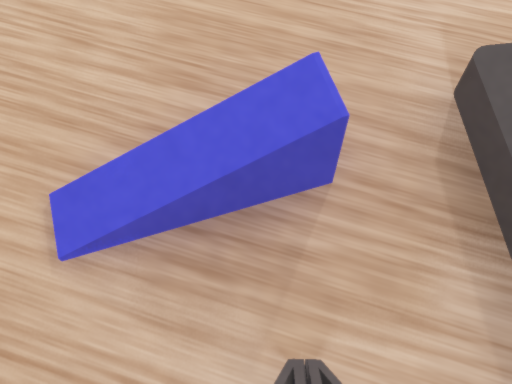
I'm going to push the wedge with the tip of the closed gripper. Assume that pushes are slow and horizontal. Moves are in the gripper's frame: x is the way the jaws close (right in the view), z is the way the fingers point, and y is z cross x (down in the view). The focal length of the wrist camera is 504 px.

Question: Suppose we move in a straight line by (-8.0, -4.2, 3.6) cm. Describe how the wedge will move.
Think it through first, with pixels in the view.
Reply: The push goes from (304, 372) to (48, 182).
In the view, it goes mostly left.
The center of mass is at (227, 159). Projected to the push's height, it's at (228, 169).
The push's line passes below the center of mass.
Pushing left, below the center of mass, turns it clockwise.
Answer: It slides, and turns clockwise by about 20° (seen from above).

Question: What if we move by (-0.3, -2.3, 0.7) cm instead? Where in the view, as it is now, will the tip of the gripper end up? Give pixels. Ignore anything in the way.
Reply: (291, 279)
